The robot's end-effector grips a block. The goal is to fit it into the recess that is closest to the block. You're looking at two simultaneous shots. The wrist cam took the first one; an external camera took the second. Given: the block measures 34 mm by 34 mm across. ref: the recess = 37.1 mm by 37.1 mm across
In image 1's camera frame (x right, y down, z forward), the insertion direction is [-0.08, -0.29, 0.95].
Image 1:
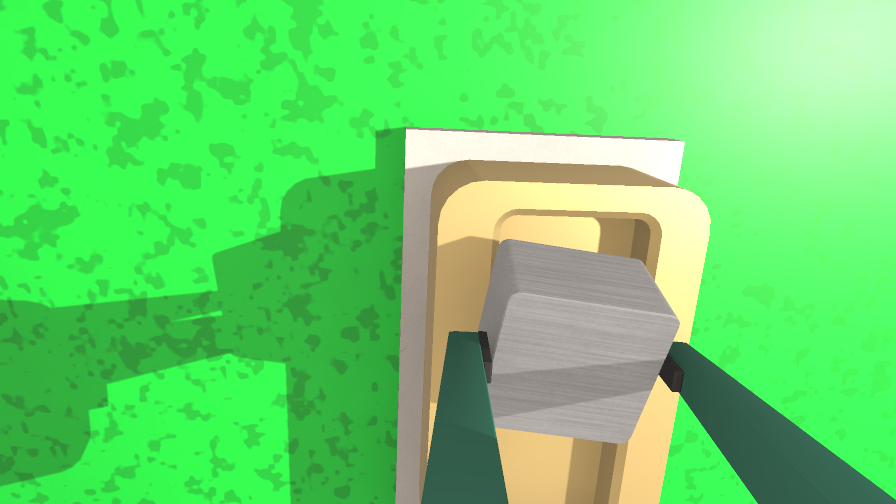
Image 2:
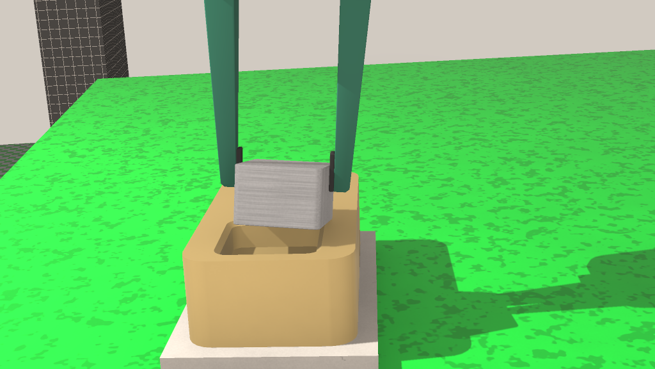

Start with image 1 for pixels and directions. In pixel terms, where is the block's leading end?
[554, 311]
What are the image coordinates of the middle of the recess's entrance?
[571, 292]
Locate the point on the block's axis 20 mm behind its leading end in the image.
[570, 364]
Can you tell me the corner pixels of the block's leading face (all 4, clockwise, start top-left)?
[500, 236], [646, 260], [602, 376], [471, 357]
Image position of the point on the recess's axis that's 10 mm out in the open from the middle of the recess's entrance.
[584, 308]
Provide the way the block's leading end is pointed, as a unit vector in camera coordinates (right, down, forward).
[0.00, -0.46, 0.89]
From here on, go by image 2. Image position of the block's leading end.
[284, 221]
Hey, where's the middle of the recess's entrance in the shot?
[271, 235]
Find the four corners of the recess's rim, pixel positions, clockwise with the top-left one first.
[232, 221], [320, 219], [315, 251], [217, 253]
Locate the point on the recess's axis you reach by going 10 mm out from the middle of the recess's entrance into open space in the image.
[270, 211]
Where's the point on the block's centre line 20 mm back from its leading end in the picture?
[286, 171]
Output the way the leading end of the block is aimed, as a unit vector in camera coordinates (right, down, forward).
[-0.04, 0.99, 0.10]
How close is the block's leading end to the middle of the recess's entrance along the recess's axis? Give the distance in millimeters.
5 mm
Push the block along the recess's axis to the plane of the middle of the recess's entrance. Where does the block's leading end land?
[285, 232]
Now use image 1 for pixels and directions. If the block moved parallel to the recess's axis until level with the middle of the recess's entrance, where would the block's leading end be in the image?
[549, 303]
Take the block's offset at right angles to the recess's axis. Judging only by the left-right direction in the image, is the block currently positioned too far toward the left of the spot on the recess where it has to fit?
Yes
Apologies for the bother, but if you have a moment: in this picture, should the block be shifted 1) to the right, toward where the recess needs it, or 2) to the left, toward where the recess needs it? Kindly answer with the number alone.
1
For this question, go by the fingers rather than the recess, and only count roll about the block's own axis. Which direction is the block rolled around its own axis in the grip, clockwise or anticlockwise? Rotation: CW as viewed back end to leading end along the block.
clockwise
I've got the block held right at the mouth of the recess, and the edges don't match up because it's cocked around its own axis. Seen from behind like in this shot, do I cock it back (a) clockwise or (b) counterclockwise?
b
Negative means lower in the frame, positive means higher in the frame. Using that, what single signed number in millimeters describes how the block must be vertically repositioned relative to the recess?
+3 mm
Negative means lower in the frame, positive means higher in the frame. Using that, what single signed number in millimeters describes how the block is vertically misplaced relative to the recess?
-3 mm
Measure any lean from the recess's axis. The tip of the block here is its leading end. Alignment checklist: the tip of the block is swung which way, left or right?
right
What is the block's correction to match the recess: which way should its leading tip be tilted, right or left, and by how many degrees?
Left, 4 degrees
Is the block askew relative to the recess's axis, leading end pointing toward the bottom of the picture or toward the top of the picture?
up
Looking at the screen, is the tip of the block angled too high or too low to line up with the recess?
Too high
